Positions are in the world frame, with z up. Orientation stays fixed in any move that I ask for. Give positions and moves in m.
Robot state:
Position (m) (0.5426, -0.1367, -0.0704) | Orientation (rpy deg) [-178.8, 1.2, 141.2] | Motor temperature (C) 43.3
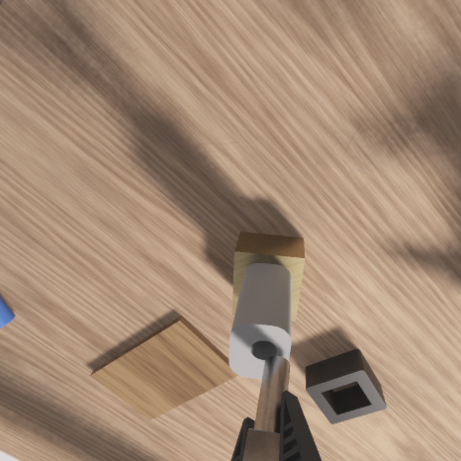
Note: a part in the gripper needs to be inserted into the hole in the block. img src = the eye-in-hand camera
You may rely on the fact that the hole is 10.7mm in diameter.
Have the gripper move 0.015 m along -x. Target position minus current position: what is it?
(-0.0150, 0.0000, 0.0000)
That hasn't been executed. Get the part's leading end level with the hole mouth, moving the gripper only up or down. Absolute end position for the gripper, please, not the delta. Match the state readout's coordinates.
(0.5426, -0.1367, -0.0731)
